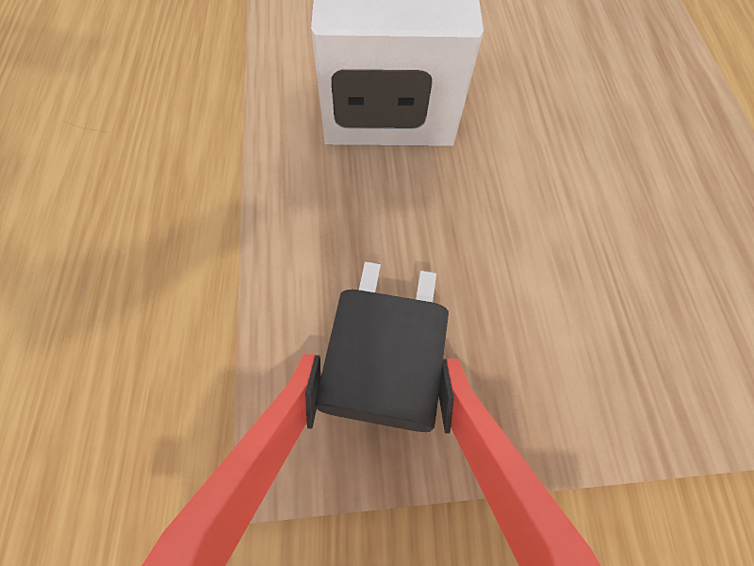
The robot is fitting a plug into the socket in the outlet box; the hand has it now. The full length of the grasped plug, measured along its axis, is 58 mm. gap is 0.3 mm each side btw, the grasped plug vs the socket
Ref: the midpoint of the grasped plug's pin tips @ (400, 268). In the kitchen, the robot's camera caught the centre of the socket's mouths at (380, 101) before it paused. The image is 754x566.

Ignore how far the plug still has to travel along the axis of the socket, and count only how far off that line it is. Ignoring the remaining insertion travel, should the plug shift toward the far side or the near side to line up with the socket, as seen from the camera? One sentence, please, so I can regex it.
It should shift toward the near side.
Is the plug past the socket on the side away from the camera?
Yes
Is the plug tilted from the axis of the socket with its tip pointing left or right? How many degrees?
Right, 11 degrees
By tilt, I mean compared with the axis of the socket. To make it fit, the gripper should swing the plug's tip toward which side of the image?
Left
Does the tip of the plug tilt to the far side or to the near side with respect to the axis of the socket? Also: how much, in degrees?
Far side, 1 degree
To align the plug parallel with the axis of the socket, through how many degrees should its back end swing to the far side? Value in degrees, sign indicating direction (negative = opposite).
1
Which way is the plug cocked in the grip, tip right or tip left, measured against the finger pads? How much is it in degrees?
Right, 8 degrees
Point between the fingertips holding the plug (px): (380, 373)
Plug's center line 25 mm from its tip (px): (389, 328)
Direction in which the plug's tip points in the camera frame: [0.18, -0.89, 0.42]
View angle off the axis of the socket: 45 degrees
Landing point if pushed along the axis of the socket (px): (396, 120)
